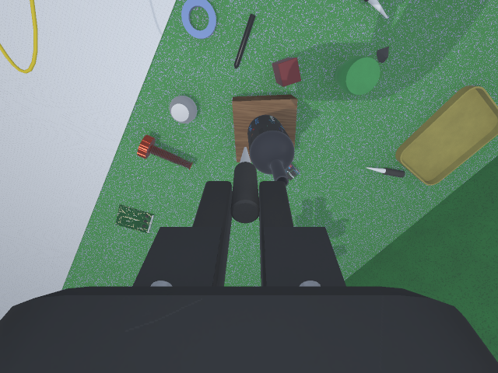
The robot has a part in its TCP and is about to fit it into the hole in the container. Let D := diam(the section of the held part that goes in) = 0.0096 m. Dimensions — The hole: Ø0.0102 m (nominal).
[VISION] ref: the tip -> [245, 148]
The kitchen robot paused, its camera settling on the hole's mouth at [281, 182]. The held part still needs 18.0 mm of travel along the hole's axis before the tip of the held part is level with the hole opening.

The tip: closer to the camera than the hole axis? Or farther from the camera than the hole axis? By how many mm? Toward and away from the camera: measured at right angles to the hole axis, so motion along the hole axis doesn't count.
Closer, 46.4 mm
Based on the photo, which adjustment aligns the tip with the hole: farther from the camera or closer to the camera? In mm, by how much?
Farther, 46.4 mm
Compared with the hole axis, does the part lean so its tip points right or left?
Right
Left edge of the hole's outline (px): [276, 183]
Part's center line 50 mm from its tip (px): [245, 181]
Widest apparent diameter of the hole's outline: 11 px
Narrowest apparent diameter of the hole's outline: 10 px
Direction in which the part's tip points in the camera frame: [-0.03, -0.52, 0.85]
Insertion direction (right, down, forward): [-0.05, -0.49, 0.87]
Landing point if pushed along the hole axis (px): [244, 140]
